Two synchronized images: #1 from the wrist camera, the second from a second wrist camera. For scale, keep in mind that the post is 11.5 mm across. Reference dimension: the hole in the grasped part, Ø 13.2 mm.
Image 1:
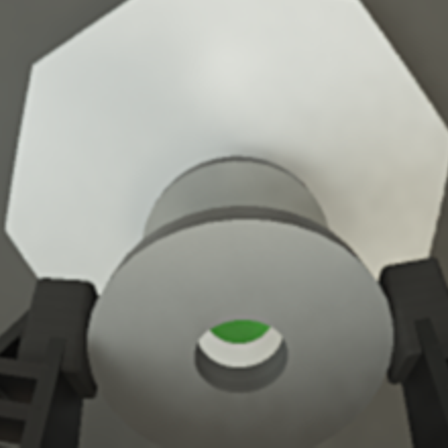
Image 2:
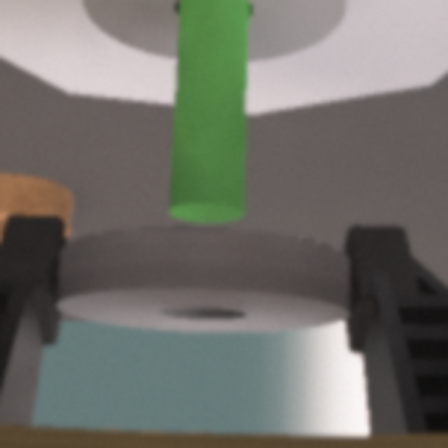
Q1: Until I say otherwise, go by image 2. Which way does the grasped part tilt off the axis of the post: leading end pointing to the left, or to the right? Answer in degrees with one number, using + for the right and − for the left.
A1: 0
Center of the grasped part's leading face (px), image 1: (240, 332)
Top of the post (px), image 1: (239, 316)
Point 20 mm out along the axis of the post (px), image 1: (242, 377)
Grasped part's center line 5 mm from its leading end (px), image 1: (240, 347)
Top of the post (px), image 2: (206, 213)
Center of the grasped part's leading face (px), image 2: (204, 260)
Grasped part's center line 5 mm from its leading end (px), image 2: (203, 293)
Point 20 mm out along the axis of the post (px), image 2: (202, 344)
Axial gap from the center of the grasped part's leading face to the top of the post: 7.2 mm
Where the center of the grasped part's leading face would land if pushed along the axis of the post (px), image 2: (206, 214)
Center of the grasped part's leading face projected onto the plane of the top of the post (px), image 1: (239, 313)

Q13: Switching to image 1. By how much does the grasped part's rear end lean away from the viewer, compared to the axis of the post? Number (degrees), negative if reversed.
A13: 0

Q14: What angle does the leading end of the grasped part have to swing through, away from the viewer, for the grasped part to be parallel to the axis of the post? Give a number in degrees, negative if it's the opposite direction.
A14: 0
